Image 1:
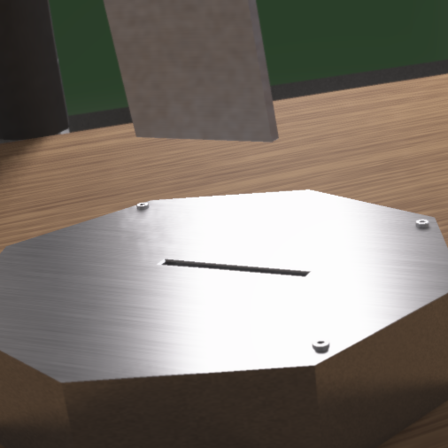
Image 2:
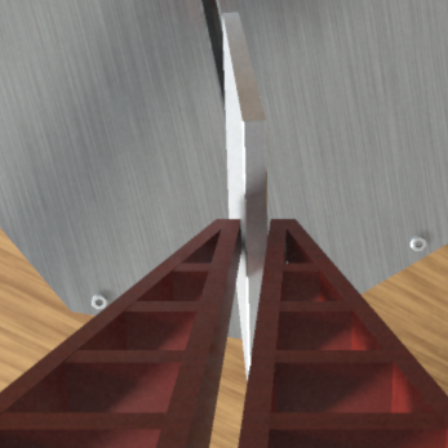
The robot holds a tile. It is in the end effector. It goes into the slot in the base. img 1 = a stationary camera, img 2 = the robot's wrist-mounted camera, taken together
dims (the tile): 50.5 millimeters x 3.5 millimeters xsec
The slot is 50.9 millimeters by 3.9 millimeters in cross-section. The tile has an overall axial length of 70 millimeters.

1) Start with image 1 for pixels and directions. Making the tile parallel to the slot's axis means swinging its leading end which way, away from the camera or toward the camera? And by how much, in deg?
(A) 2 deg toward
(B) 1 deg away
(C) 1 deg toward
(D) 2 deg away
A

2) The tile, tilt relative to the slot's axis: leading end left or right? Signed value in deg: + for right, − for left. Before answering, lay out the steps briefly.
Leading end at (204, 137)
30 mm back along its center line: (183, 33)
If it were straight, that would be at (192, 32)
The difference has a component of 8.7 px left
At about 3.6 px/mm, that's 8.7 / 3.6 = 2.4 mm
Its rear end leans asin(2.4 / 30) = 5° that way, so its leading end points right
Final answer: 5

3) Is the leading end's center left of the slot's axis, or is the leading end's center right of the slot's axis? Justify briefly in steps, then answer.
Leading end at (204, 137), slot at (232, 267)
Gap along the axis ≈ 42.3 mm
Pushed straight in, it lands at (220, 271)
Its miss has a component of 11.8 px left
Scale that way ≈ 3.2 px/mm
Offset = 11.8 / 3.2 = 3.7 mm
Final answer: Left

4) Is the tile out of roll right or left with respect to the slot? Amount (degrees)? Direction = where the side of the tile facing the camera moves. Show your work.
Across its leading end, its midline runs from (140, 135) to (275, 140)
Matched to the slot, that would run from (131, 140) to (282, 135)
So it's rolled about 10° left
Final answer: Left, 10 deg
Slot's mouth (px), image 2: (223, 68)
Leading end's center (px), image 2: (233, 119)
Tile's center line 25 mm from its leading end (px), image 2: (240, 161)
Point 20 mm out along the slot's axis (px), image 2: (220, 87)
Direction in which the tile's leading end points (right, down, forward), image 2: [-0.14, -0.36, 0.92]
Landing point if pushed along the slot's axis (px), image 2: (237, 74)

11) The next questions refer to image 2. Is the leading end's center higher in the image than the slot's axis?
No
